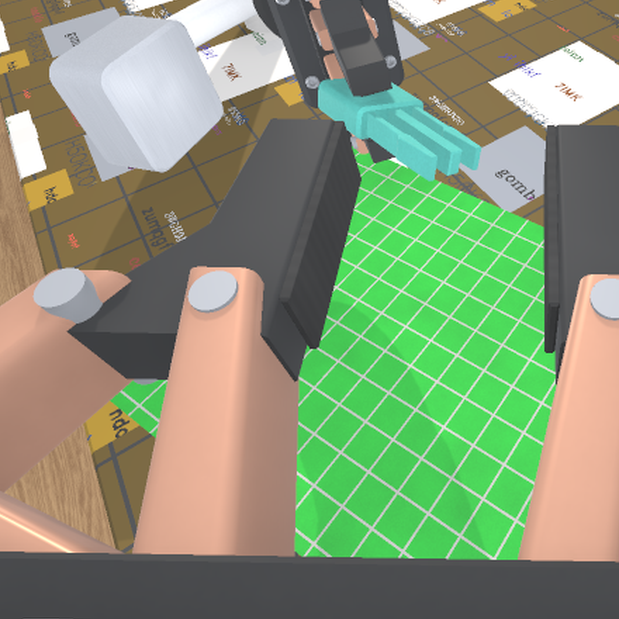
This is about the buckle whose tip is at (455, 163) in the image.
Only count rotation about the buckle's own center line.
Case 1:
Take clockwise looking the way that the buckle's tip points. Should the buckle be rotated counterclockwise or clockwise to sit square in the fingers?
clockwise

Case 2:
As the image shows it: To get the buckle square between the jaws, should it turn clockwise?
no

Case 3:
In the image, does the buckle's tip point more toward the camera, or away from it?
toward
